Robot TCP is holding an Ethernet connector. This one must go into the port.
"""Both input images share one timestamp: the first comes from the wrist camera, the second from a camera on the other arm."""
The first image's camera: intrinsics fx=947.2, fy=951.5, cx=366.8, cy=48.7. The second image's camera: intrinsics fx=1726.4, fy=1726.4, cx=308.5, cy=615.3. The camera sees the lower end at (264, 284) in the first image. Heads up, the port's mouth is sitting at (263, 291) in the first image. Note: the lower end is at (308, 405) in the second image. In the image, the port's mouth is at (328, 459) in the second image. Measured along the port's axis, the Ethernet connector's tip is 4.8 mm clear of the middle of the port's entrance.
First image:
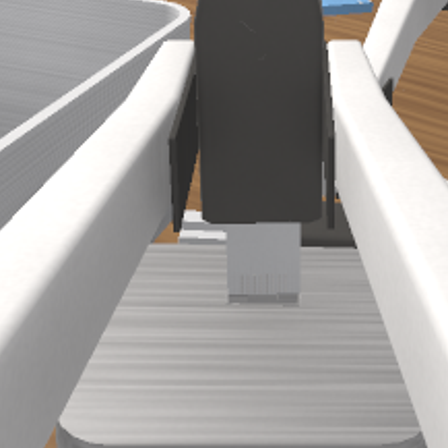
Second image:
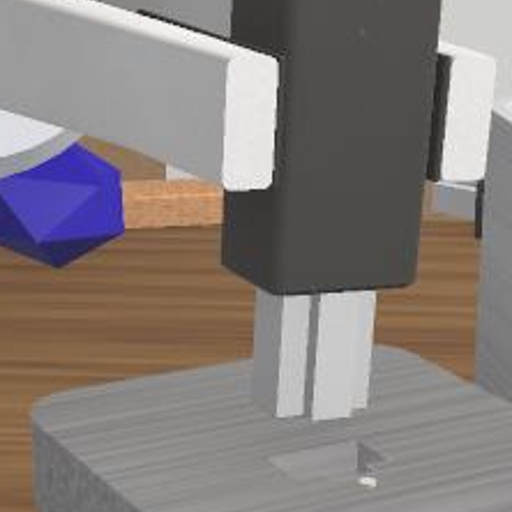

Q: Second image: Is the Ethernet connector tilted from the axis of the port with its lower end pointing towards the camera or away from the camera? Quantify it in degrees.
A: 1.7° towards
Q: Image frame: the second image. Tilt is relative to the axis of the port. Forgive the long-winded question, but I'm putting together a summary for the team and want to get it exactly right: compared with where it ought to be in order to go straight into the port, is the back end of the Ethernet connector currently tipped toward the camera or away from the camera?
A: Away
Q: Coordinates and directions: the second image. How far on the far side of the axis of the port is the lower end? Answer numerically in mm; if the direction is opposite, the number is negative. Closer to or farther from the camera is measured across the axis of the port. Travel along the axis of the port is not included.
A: 4.3
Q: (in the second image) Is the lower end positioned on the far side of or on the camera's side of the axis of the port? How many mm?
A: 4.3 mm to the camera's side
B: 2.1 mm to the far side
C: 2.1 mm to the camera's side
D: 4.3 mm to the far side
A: D
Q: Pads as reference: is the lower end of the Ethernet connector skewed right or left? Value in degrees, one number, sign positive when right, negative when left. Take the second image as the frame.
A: 0.0
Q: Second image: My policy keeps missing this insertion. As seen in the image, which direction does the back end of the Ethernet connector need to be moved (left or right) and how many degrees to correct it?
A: Left, 3.3 degrees
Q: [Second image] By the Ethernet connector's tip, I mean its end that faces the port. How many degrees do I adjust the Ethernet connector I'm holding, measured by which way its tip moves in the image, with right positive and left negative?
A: 3.3°
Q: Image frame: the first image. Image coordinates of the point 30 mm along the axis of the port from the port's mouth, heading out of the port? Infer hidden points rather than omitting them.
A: (273, 131)
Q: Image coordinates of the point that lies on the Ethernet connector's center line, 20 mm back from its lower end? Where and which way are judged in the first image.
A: (262, 174)
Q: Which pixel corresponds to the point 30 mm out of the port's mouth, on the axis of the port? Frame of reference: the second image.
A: (331, 194)
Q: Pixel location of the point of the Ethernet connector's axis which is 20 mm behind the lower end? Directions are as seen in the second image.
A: (320, 232)
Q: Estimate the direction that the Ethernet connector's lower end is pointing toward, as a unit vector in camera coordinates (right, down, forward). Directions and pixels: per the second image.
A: [-0.07, 0.90, 0.43]
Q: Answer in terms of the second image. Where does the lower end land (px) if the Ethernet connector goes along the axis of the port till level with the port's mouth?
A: (308, 445)
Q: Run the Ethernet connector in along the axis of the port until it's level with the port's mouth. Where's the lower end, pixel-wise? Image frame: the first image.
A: (263, 308)
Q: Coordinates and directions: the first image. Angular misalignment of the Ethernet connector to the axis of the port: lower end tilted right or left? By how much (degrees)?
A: 3.8° right
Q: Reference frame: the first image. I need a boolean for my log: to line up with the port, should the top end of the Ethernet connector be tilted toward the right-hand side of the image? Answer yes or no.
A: yes
